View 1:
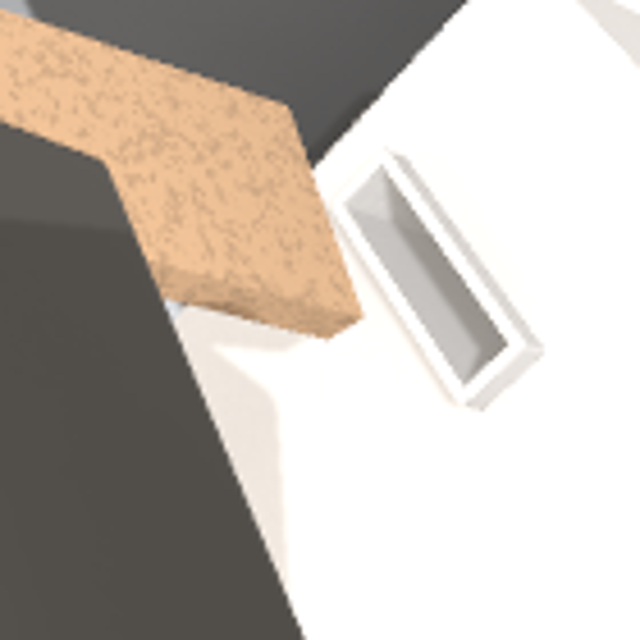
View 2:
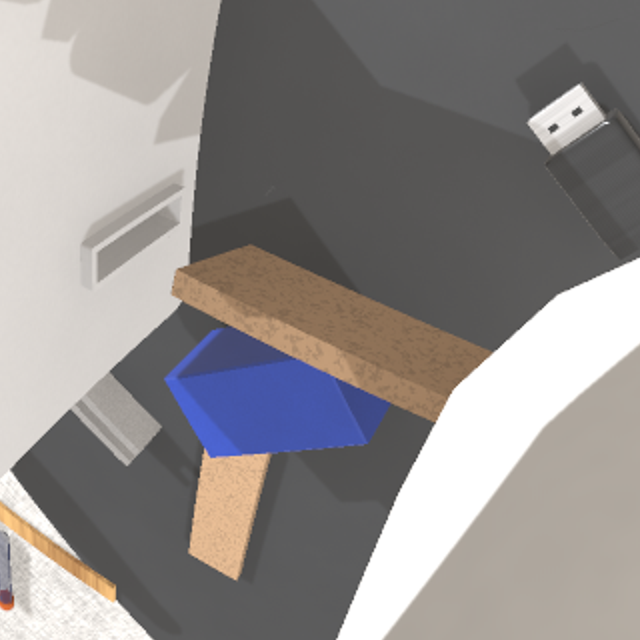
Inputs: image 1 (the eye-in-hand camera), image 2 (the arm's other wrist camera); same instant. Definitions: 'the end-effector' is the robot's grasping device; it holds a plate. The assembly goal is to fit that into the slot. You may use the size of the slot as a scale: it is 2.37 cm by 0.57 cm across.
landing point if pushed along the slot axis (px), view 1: x=419, y=258
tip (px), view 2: x=212, y=267
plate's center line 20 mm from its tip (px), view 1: x=145, y=171
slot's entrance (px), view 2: x=141, y=236
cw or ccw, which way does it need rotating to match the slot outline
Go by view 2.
ccw
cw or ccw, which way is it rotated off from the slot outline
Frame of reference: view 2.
cw
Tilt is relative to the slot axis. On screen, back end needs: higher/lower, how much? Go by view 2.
Higher, 2°
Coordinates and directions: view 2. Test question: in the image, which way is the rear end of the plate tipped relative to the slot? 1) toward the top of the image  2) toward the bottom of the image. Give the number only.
2
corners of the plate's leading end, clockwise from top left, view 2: x=175, y=268, x=250, y=244, x=244, y=266, x=170, y=294
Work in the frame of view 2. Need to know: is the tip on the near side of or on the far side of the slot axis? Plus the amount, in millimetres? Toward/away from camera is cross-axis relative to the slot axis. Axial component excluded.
far side, 1.1 mm
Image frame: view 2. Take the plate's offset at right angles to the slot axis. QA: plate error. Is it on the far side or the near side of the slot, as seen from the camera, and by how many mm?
Far side, 1.1 mm
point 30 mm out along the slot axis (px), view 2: x=292, y=302
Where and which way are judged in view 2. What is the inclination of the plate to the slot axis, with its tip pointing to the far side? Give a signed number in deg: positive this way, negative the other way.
3
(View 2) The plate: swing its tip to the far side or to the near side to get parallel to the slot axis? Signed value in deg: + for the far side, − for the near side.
-3
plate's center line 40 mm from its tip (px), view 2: x=432, y=369
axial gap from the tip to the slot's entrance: 14.3 mm
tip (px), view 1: x=308, y=219
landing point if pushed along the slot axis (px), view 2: x=144, y=237
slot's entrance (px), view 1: x=420, y=270
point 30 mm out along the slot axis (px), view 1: x=177, y=186
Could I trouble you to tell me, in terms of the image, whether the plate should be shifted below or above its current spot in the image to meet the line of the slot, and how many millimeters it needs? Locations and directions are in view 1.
Below, 1.0 mm
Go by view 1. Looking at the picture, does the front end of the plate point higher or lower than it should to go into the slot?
higher
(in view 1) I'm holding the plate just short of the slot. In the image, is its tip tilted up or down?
Up
